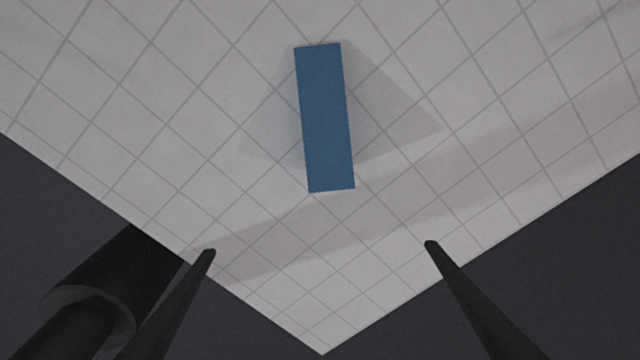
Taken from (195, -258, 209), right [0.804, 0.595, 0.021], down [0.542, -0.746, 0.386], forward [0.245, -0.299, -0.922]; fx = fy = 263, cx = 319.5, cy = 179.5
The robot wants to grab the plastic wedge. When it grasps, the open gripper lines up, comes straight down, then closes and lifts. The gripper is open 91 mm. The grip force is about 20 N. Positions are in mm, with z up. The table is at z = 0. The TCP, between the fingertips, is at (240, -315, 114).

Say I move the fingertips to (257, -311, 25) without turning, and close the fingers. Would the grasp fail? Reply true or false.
true

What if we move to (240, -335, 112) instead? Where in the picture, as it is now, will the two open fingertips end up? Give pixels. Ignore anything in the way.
(196, 278) and (391, 270)

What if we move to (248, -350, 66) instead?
(228, 246) and (367, 241)
